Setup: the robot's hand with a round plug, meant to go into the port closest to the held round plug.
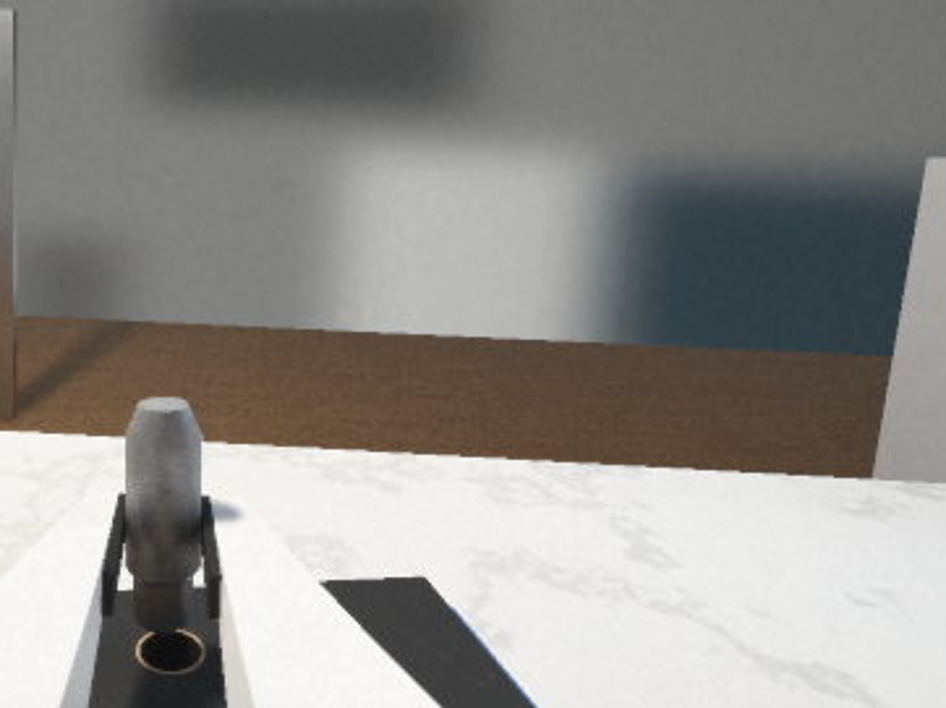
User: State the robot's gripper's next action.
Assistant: Move the round plug 2 mm to the right. Then slide it straight in.
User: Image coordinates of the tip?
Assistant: (163, 622)
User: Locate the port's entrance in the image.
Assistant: (170, 650)
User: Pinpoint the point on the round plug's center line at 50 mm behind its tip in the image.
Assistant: (163, 406)
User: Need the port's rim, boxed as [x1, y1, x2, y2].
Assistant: [139, 631, 201, 671]
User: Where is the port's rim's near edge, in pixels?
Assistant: (170, 671)
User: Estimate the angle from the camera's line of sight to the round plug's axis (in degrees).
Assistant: 58°
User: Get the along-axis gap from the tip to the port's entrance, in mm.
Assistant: 7 mm
